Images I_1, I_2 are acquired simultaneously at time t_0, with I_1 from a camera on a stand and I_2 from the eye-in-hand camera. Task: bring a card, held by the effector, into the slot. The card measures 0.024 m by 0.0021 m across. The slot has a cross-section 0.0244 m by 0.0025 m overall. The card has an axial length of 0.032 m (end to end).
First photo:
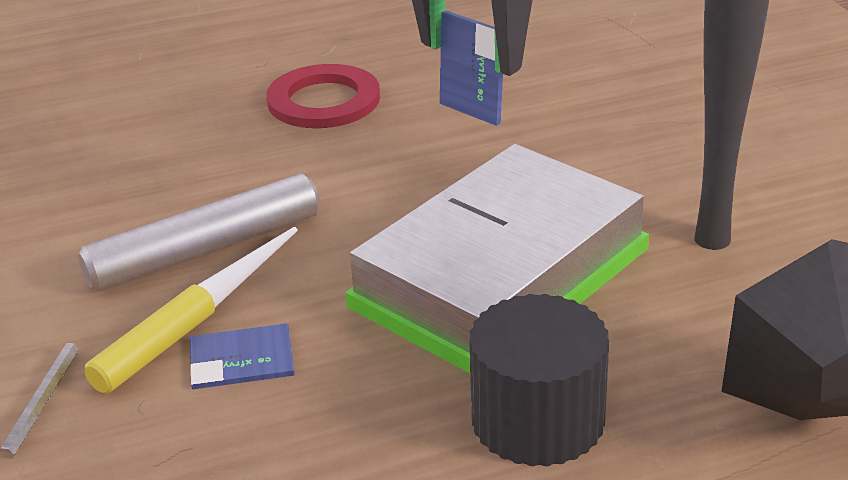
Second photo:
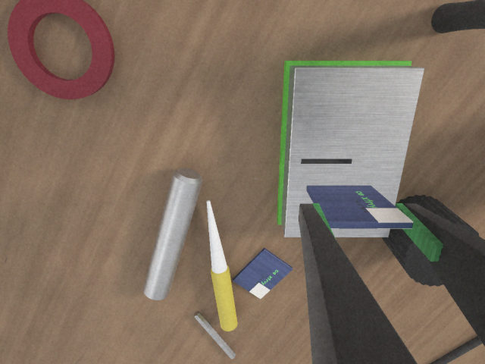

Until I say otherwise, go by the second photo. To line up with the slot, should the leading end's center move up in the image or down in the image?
Down

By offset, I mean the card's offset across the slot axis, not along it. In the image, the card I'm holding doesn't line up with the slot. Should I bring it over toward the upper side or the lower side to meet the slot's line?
lower

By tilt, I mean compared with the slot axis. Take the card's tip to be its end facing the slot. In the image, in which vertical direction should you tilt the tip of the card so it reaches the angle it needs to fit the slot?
Up

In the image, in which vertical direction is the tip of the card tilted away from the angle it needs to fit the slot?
Down
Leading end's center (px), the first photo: (469, 114)
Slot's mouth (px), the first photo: (477, 211)
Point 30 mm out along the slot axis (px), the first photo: (475, 134)
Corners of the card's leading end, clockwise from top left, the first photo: (439, 104), (443, 102), (500, 124), (496, 126)
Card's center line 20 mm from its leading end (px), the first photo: (471, 56)
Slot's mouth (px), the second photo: (326, 161)
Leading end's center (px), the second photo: (338, 187)
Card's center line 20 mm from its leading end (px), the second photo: (356, 208)
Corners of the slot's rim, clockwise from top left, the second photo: (301, 158), (352, 158), (351, 163), (300, 163)
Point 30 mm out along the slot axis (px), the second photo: (344, 187)
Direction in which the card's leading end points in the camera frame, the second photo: [0.00, -0.31, 0.95]
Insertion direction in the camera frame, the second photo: [0.00, -0.40, 0.92]
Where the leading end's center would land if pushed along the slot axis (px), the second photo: (318, 157)
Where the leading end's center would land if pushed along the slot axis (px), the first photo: (471, 204)

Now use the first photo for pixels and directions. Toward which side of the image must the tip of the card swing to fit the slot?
Right

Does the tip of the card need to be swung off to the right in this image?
Yes.
